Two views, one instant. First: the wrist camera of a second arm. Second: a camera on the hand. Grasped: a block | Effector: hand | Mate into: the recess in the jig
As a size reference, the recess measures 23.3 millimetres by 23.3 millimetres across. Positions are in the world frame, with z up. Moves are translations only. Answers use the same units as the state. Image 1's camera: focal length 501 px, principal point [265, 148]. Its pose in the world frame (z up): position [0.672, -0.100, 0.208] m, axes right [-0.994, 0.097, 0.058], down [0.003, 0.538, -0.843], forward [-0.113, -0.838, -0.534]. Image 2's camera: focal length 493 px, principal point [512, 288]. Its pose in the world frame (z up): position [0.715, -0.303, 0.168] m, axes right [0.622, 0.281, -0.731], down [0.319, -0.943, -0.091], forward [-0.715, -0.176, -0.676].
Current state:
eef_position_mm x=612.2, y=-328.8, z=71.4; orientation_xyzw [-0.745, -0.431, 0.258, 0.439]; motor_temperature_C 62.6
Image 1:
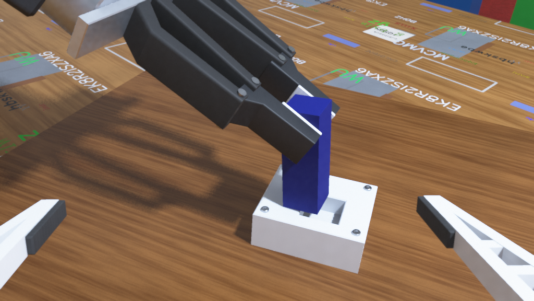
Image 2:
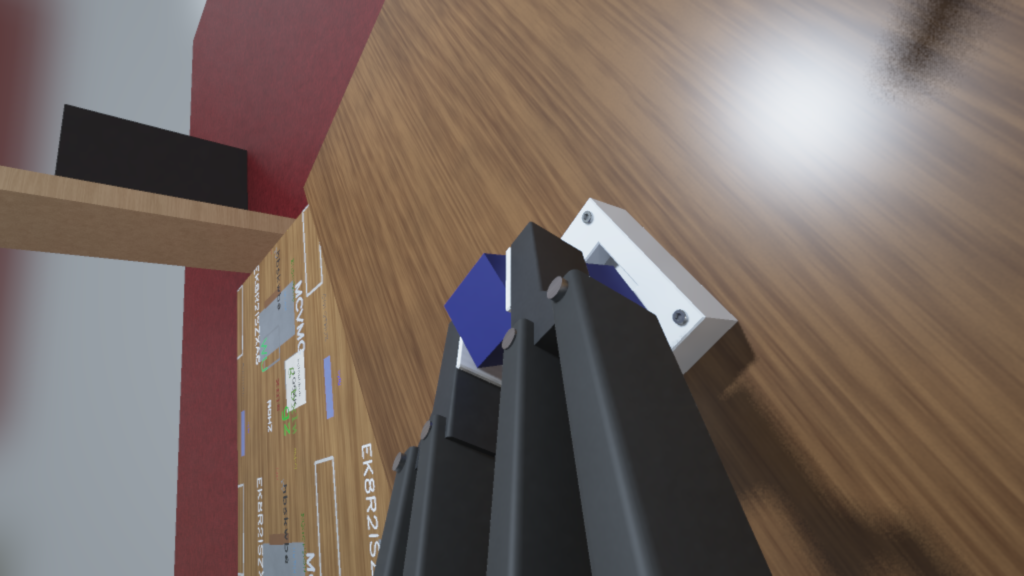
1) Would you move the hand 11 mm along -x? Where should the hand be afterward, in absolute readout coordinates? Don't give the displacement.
x=601.2, y=-328.8, z=71.4

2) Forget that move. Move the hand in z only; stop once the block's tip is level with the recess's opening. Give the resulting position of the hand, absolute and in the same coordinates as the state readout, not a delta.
x=612.2, y=-328.8, z=70.1

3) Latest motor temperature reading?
62.6 C
